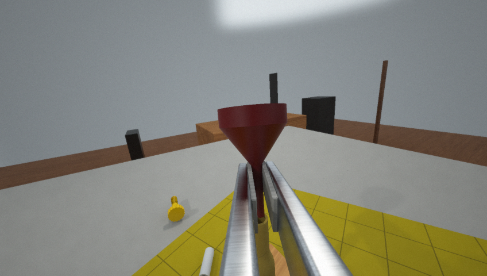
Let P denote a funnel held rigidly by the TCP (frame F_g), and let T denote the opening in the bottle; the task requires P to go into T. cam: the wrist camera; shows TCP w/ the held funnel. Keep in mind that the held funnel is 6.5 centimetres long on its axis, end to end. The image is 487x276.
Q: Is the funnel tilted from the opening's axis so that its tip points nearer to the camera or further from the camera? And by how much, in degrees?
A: 10° nearer

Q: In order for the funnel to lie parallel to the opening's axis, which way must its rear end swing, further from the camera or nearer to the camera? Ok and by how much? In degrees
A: 10° nearer

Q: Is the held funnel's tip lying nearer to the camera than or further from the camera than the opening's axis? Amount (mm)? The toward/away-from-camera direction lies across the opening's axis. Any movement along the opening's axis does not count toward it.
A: 1 mm nearer

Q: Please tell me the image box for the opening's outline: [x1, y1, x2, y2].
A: [251, 213, 265, 223]

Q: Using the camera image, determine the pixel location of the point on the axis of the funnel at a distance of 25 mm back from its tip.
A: x=257, y=175

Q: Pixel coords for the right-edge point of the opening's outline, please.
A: x=265, y=218

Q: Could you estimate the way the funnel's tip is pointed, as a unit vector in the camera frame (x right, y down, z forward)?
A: [0.08, 0.99, 0.09]

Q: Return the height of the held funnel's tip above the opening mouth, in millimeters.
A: 3

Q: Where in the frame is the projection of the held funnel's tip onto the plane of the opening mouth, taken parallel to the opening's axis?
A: x=260, y=219

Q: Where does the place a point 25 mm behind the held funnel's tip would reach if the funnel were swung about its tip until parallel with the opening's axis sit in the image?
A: x=258, y=178

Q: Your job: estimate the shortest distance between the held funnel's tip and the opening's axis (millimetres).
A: 2
